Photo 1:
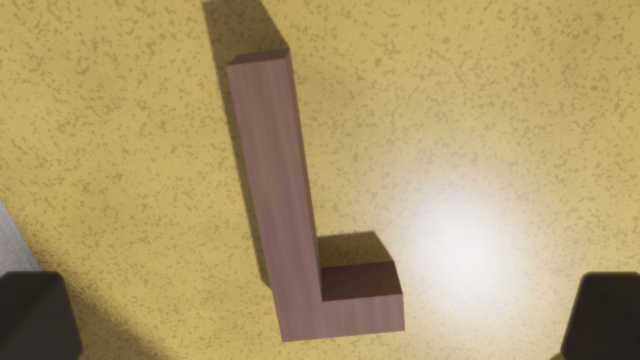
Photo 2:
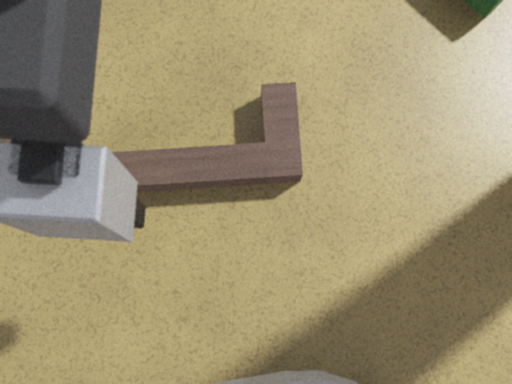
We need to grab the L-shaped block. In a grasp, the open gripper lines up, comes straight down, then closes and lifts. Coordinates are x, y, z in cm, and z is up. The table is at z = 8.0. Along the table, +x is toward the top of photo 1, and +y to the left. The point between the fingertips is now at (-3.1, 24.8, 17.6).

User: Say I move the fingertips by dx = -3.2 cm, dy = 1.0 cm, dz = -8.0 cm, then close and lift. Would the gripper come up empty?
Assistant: No
